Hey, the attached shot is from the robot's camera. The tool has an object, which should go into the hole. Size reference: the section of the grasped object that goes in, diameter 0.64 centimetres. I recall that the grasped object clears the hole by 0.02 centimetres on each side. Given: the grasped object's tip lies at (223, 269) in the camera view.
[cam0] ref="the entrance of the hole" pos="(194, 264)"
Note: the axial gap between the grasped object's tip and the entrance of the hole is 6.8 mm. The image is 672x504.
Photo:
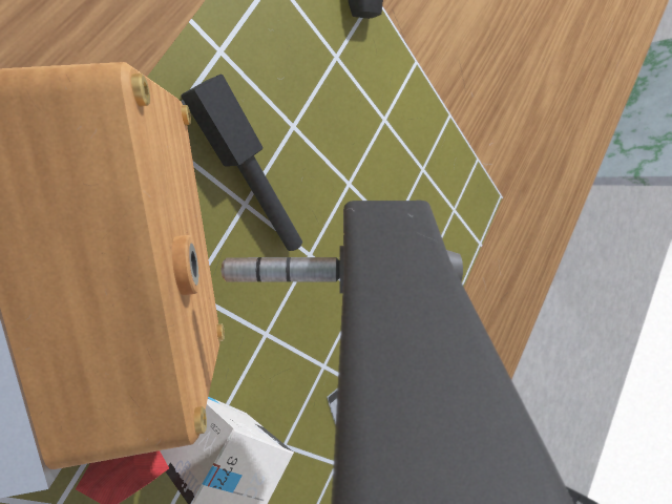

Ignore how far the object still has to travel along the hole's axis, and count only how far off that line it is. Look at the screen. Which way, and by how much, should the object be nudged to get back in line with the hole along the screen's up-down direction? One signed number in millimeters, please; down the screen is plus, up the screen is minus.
-2.3 mm
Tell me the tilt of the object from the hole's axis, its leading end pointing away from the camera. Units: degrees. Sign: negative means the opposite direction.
9
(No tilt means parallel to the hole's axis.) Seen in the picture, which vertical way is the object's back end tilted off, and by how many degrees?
Down, 7°
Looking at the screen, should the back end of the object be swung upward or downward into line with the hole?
upward
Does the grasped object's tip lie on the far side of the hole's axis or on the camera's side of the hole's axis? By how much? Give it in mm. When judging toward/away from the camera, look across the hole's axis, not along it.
Far side, 1.6 mm
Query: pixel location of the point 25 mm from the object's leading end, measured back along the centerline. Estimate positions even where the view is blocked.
(320, 269)
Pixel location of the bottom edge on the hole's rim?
(195, 277)
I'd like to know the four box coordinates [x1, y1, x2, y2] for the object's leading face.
[221, 261, 225, 278]
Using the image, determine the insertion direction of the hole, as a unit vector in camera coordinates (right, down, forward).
[-0.98, 0.12, -0.14]
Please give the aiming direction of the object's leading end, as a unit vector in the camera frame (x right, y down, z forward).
[-1.00, 0.00, 0.01]
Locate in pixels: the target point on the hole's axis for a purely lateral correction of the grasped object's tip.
(221, 260)
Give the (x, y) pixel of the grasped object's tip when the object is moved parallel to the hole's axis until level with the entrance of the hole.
(196, 273)
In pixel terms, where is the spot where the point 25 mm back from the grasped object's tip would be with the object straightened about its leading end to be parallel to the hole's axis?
(319, 257)
